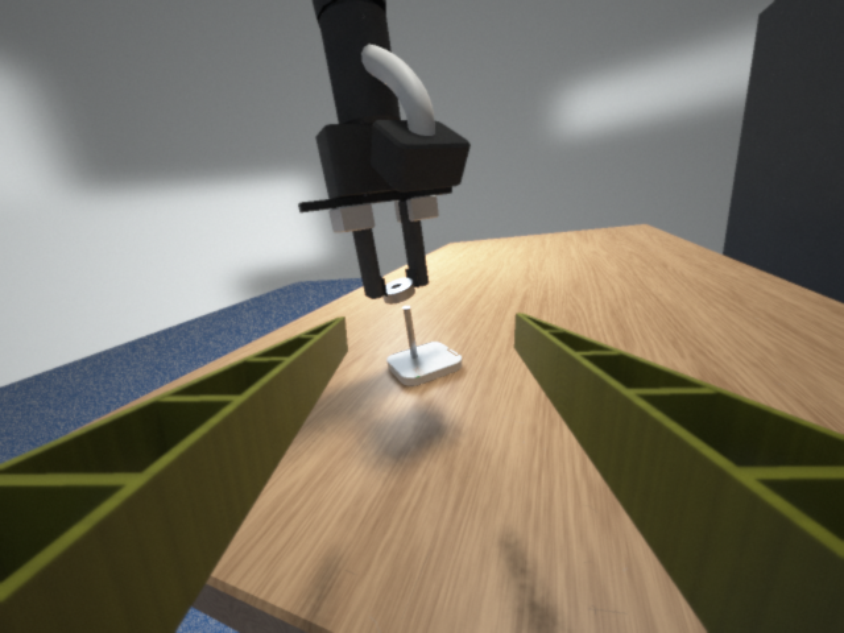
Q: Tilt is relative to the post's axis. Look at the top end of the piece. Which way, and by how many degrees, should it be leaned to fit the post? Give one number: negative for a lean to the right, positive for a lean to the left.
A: -10°
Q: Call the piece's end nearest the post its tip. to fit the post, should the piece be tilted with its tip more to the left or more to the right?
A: left
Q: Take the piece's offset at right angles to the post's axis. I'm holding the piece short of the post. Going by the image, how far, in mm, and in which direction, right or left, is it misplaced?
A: 4 mm, left
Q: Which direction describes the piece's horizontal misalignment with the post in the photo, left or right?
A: Left
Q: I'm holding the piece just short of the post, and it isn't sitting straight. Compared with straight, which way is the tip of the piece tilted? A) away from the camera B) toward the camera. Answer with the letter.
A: A
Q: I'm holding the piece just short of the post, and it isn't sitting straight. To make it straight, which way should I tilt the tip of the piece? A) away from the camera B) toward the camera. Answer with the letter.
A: B
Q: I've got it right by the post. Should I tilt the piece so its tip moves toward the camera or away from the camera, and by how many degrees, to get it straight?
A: Tip toward the camera, 9°
